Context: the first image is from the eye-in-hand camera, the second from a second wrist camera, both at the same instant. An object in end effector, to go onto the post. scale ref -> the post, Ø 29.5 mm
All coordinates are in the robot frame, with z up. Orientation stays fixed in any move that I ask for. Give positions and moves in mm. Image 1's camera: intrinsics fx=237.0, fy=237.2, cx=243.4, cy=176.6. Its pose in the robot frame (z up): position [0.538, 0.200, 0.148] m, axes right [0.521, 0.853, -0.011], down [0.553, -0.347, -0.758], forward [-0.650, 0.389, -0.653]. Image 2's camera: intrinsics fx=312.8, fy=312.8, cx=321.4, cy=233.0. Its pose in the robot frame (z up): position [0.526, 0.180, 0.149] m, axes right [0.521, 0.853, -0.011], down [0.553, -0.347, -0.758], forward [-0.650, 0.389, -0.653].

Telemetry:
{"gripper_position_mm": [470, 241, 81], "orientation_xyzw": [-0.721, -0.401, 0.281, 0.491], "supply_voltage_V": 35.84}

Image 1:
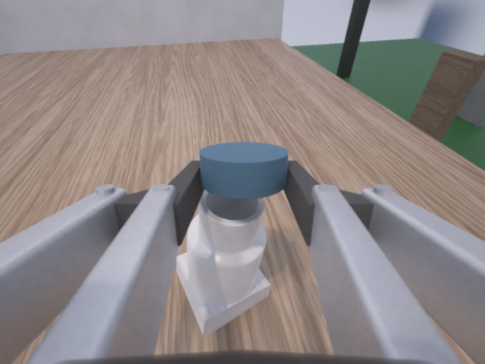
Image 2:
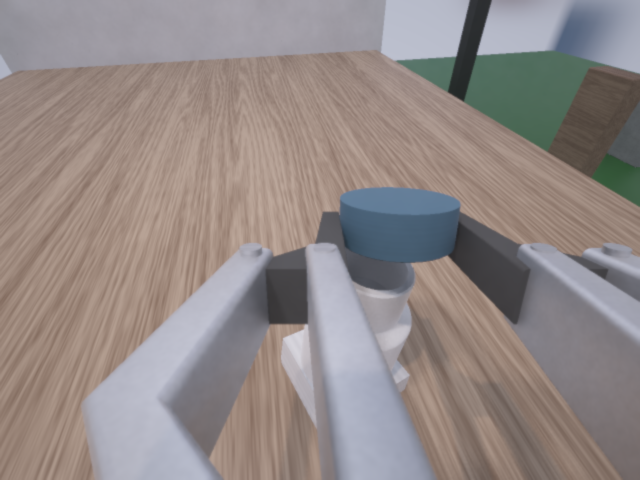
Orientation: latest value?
[-0.721, -0.401, 0.281, 0.491]

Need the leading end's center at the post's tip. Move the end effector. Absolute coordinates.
[466, 237, 69]
